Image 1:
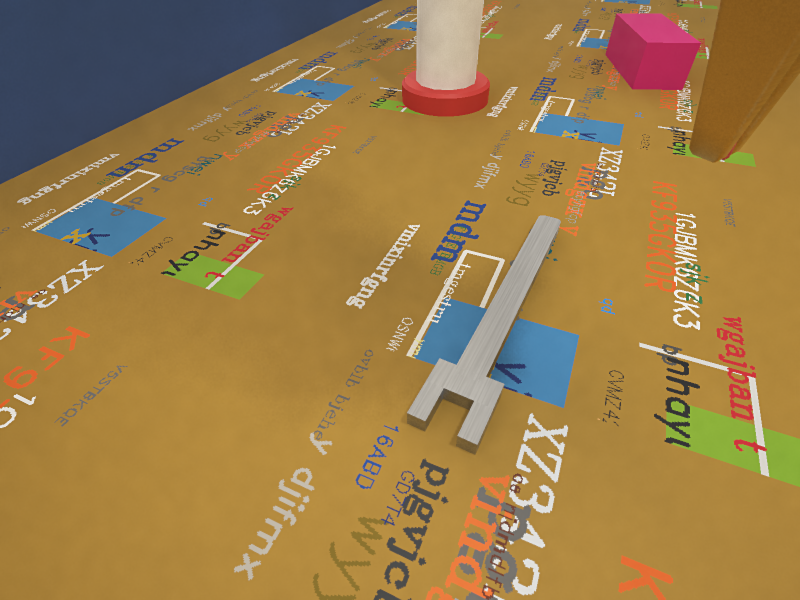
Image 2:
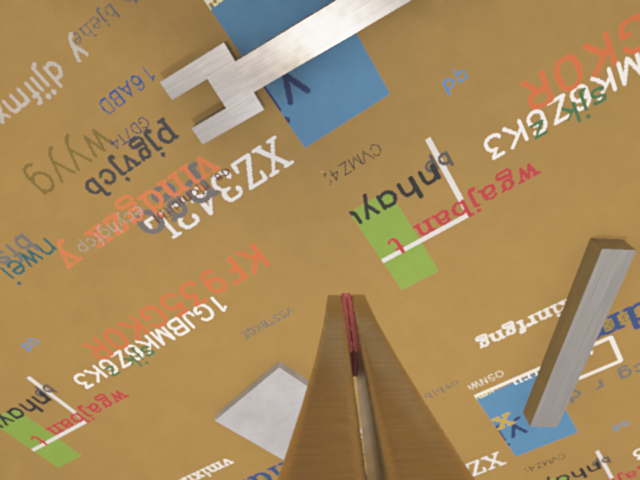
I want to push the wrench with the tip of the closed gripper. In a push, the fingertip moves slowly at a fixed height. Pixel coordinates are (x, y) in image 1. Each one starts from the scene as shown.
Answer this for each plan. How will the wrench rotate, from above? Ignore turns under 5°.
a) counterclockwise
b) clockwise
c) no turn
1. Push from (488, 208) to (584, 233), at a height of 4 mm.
b
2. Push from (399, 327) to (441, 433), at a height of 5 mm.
a
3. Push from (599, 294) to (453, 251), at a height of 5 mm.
a
